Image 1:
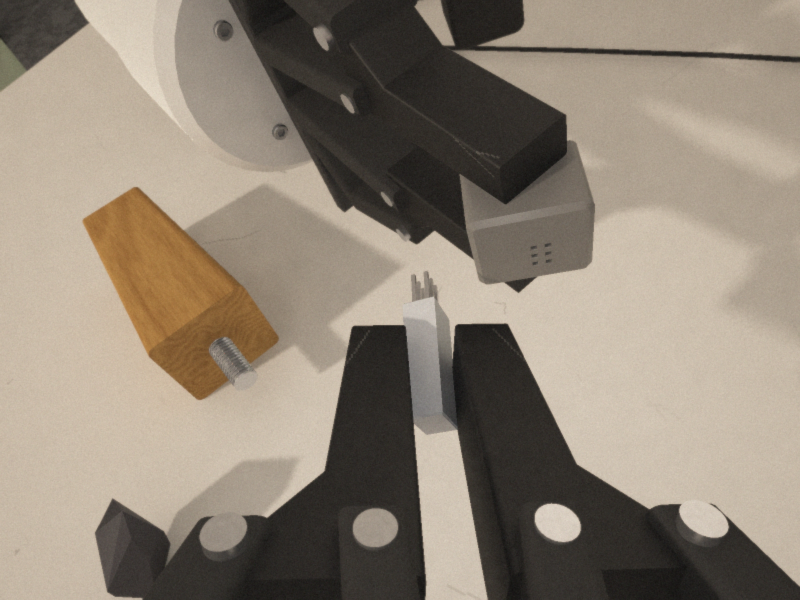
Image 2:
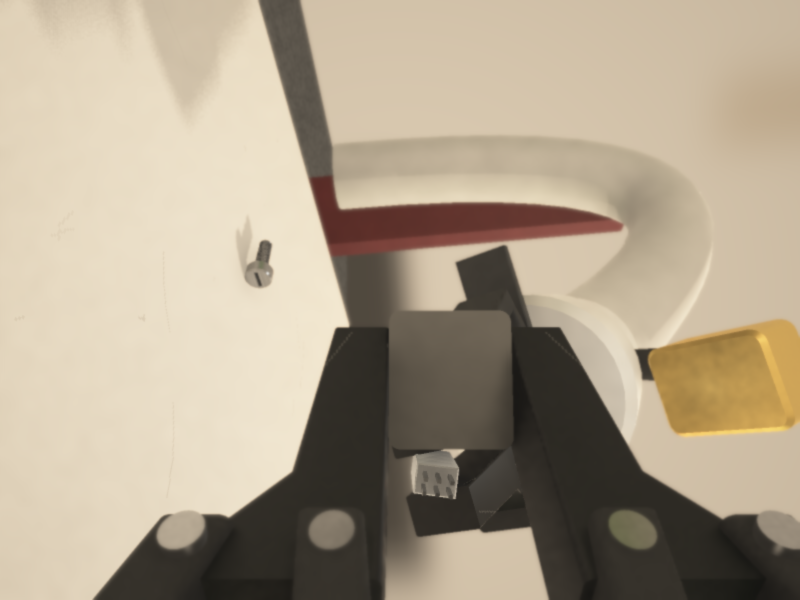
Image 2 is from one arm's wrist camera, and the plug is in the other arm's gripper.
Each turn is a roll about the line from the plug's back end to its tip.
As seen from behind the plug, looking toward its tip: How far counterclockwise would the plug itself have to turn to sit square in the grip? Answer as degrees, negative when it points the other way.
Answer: -24

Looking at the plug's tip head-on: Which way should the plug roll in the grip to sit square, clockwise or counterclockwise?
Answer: Counterclockwise
